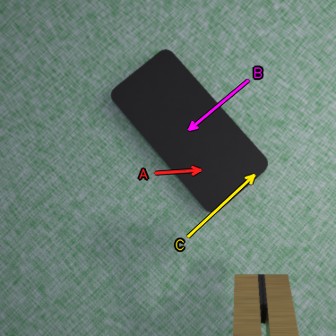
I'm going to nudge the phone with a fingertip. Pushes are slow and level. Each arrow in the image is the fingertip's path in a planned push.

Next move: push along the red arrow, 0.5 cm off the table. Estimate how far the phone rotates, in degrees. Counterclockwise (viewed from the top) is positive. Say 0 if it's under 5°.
21

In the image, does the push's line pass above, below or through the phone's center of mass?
Below it

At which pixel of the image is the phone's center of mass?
(189, 129)

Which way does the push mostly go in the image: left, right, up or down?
right

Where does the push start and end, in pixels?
From (156, 173) to (199, 170)
